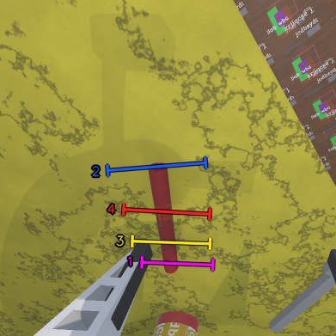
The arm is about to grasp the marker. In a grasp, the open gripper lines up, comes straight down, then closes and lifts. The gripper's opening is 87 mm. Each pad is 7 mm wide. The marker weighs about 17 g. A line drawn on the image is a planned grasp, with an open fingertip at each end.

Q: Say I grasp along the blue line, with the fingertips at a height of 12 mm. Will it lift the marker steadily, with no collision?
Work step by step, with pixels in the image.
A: Open fingertips: (107, 170) and (205, 162)
Way in: clear.
The fingers overlap it by 4 mm from their tips.
They meet a corner or a slope.
That's too steep for friction to hold.
Answer: No.
